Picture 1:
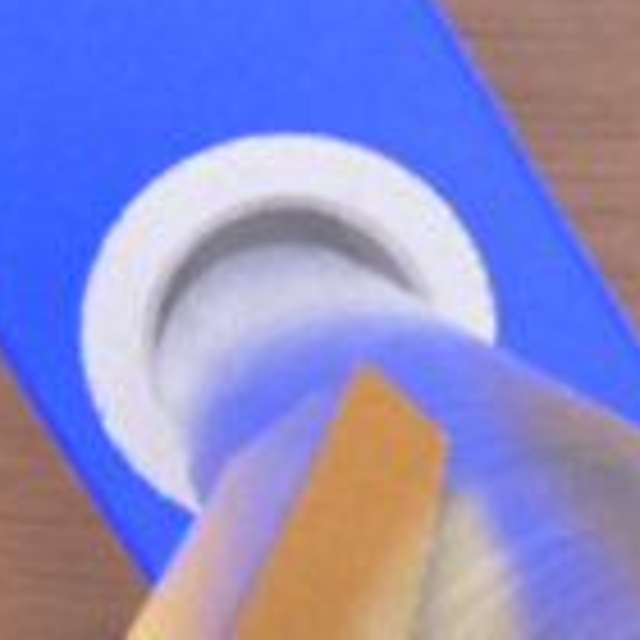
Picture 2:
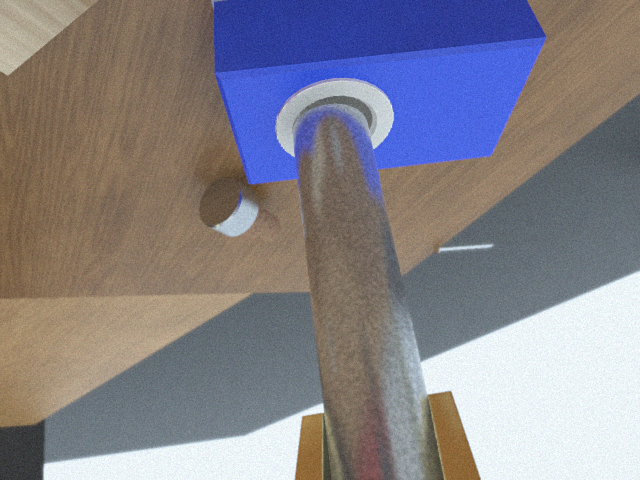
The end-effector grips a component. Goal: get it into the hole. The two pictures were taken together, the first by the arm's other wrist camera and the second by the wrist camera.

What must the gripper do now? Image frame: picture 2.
Shift the component 2.0 mm right and 2.4 mm to the far side. Then push it straight in.
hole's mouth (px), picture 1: [292, 339]
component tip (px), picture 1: [290, 372]
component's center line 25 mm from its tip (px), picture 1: [329, 420]
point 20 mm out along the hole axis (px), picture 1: [322, 371]
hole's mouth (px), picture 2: [335, 127]
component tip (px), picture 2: [330, 131]
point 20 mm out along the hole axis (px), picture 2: [342, 171]
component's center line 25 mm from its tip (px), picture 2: [339, 189]
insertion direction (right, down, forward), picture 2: [-0.12, -0.87, 0.47]
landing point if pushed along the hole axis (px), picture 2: [328, 124]
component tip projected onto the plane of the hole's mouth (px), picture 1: [286, 367]
